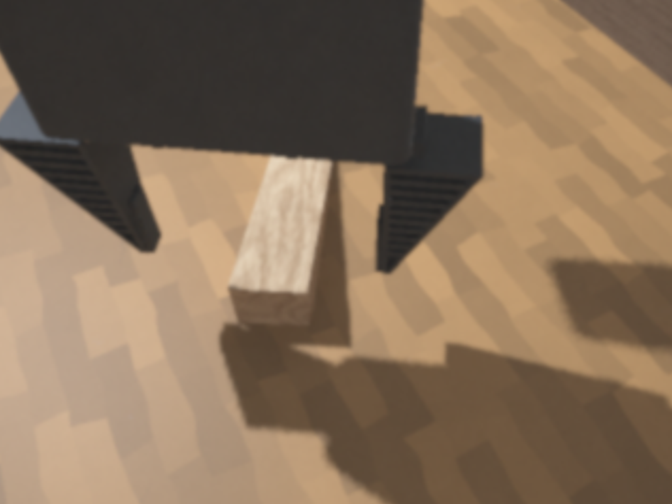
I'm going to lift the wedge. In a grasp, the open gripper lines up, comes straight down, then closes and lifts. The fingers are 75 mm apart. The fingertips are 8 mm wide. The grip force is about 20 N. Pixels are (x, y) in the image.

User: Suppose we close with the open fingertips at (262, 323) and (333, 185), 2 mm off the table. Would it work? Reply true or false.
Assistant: false
